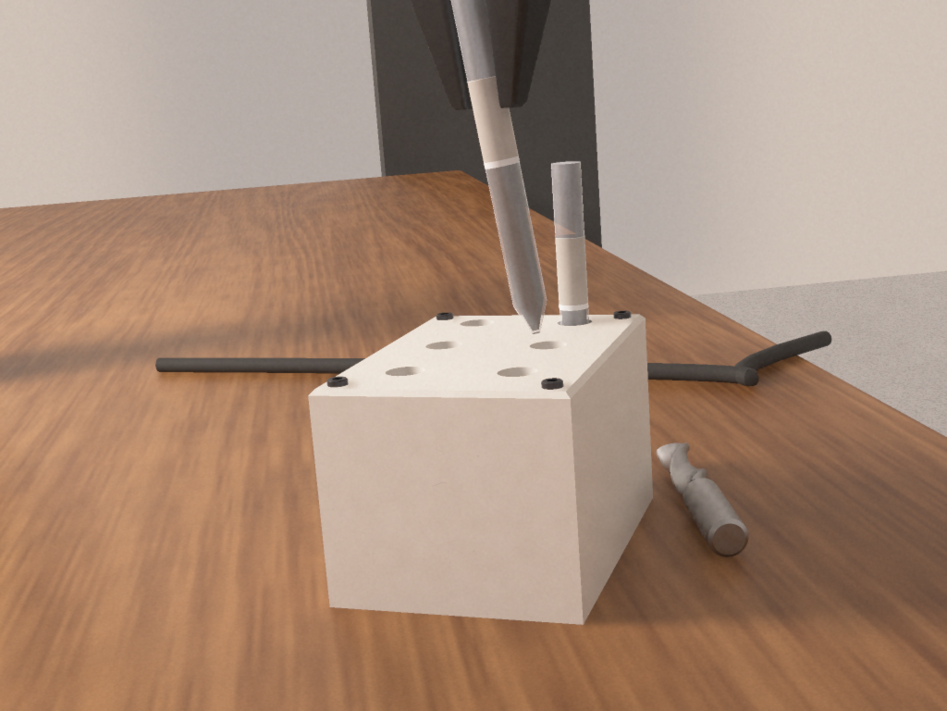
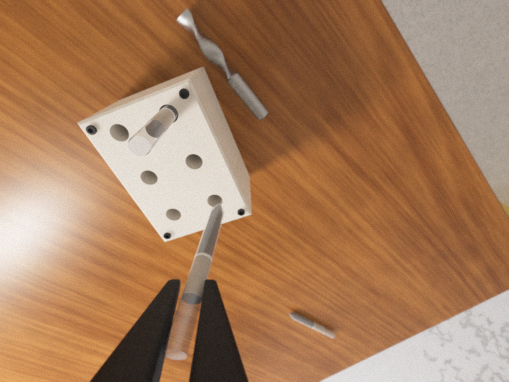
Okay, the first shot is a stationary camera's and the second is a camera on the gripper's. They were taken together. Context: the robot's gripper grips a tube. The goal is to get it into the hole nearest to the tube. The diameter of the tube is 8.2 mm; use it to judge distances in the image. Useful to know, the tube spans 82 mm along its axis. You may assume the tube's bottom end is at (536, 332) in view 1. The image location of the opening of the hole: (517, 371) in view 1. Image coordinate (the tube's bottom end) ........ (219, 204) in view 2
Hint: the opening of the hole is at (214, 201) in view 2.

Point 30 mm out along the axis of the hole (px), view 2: (210, 232)
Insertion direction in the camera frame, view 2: [-0.06, -0.51, 0.86]
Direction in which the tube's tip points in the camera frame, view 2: [0.06, -0.57, 0.82]
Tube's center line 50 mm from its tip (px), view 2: (198, 275)
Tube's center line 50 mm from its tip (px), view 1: (494, 126)

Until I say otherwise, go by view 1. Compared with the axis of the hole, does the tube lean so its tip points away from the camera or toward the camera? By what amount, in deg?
Toward, 1.0 degrees

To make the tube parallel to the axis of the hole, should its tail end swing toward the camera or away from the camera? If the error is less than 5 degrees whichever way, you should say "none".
none
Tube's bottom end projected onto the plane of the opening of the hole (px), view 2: (220, 196)

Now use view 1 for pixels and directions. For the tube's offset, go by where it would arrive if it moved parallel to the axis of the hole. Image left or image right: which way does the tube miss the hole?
Image right
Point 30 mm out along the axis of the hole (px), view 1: (509, 249)

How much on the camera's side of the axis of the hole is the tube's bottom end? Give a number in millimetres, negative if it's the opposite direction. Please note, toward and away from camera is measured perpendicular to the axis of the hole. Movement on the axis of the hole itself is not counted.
0

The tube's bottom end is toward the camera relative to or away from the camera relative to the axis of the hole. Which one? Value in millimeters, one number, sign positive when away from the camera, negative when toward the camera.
0

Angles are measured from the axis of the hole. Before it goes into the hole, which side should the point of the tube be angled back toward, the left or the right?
It should be angled back toward the left.

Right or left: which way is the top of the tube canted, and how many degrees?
Left, 7.7 degrees
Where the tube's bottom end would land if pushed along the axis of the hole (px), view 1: (538, 370)
